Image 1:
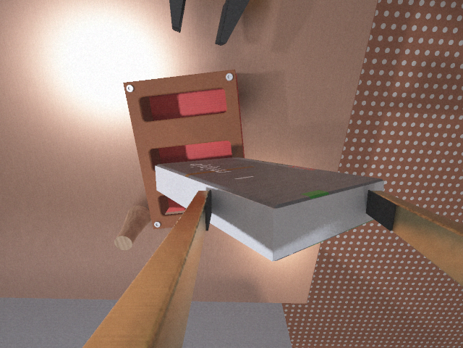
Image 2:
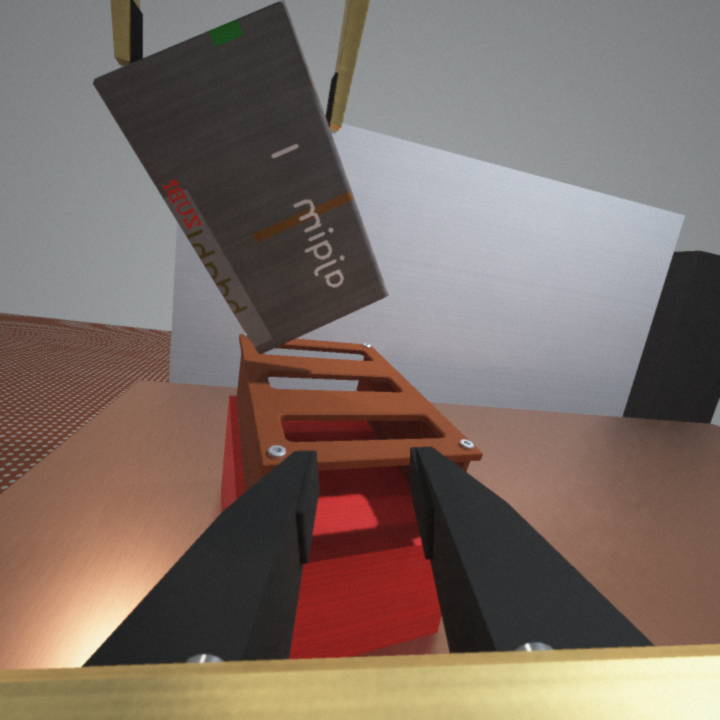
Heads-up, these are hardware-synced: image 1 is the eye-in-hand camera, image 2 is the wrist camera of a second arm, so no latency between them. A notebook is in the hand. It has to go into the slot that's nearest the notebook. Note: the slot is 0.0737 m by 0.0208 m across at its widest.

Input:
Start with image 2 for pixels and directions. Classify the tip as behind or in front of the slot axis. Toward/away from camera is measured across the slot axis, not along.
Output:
Behind

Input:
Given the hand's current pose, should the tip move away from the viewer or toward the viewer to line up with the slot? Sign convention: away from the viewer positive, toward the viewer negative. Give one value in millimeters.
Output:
-3.9

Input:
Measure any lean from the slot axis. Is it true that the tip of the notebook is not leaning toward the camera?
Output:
Yes

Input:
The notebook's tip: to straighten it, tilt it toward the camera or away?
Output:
Toward, by 13°.

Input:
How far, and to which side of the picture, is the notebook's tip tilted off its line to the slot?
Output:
32° to the right

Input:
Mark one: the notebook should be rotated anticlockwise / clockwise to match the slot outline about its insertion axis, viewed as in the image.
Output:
anticlockwise

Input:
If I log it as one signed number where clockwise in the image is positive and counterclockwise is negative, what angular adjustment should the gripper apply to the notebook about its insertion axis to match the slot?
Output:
-7°

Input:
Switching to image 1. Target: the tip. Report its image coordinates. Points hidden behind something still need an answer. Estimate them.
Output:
[201, 172]

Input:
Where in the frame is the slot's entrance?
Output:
[190, 156]

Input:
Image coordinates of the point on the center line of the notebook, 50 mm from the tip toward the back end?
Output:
[239, 183]

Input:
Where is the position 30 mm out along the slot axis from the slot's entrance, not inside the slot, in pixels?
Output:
[185, 163]

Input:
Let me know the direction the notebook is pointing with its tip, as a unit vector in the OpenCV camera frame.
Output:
[-0.57, -0.14, 0.81]

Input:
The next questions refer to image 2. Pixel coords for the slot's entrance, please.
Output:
[337, 381]

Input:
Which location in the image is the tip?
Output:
[321, 319]

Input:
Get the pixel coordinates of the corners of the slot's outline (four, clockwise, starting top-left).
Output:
[266, 370], [389, 376], [404, 391], [271, 387]

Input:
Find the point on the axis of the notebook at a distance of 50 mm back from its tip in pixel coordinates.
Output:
[277, 226]

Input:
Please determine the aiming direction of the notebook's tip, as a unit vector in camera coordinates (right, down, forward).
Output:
[0.35, 0.79, 0.50]

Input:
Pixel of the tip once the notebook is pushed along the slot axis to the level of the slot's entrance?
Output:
[311, 373]

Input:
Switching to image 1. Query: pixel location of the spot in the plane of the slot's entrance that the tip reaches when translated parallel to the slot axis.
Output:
[205, 163]

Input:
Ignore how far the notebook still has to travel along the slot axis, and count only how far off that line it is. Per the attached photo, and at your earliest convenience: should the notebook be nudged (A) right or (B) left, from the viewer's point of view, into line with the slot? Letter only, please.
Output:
B

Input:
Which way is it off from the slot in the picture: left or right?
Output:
Right
